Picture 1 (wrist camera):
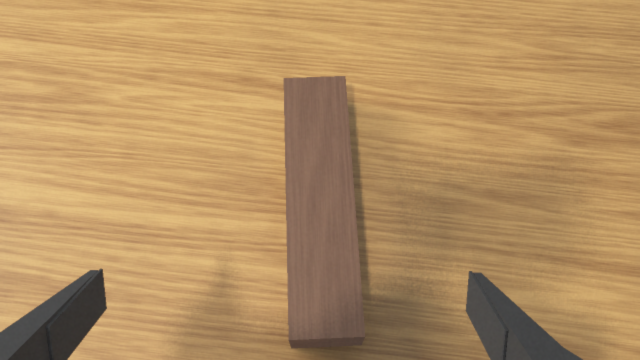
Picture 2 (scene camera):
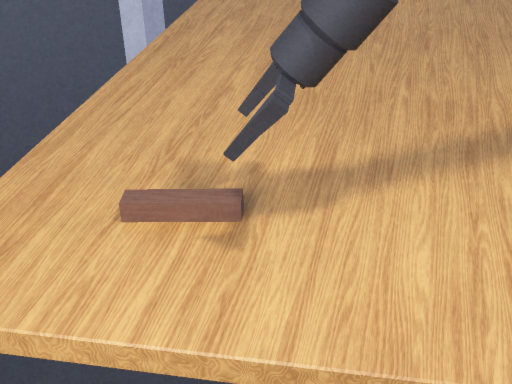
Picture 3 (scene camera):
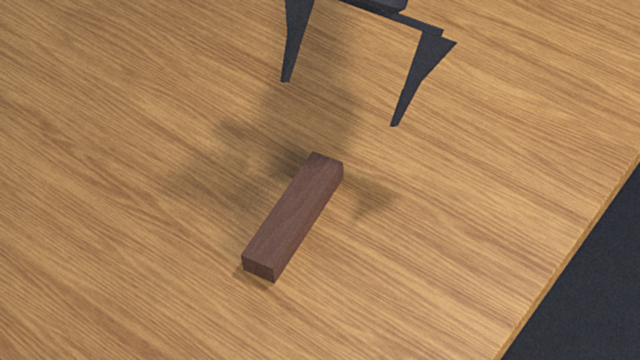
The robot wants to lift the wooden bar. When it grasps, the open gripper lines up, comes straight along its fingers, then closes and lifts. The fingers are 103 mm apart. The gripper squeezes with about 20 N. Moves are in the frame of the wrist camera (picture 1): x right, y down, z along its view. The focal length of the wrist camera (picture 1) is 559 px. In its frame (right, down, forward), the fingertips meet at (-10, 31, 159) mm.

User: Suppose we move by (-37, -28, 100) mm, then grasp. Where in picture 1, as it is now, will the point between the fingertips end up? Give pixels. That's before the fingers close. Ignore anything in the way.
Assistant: (220, 187)

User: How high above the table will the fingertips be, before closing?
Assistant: 21 mm

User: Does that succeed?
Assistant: No.

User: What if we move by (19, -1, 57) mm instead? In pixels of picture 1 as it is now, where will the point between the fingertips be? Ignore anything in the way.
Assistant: (345, 257)

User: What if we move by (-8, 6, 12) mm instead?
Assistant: (263, 300)
